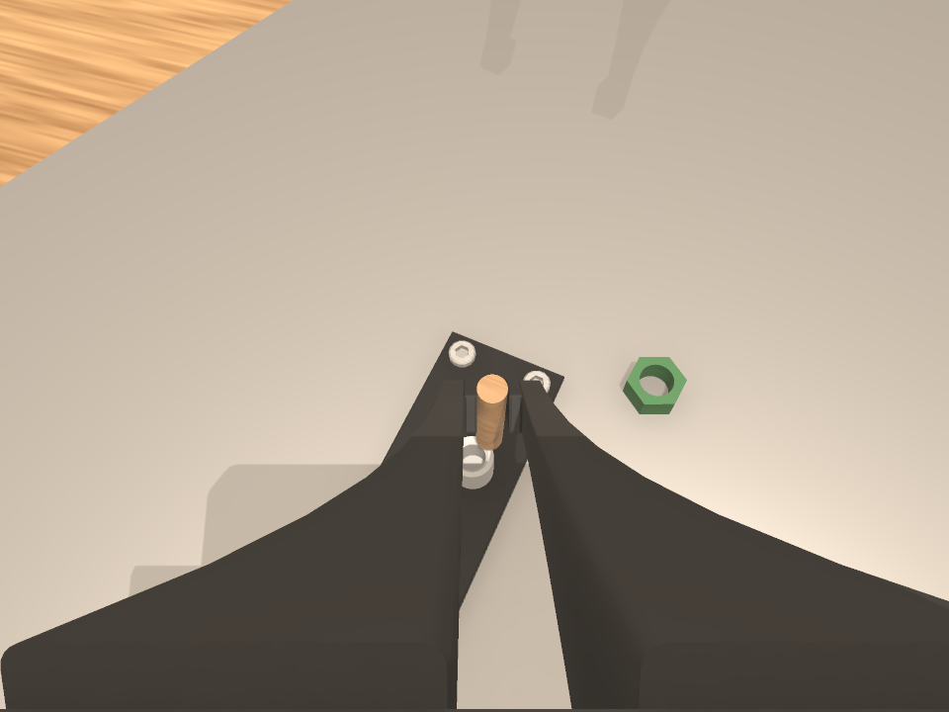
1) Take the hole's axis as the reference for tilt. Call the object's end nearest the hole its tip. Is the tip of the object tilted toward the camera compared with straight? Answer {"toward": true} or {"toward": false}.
{"toward": false}
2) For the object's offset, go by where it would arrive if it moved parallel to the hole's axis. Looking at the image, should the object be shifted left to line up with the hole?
Yes
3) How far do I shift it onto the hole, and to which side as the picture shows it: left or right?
4.0 mm to the left
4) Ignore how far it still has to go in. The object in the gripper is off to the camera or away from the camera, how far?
Away from the camera, 3.8 mm.
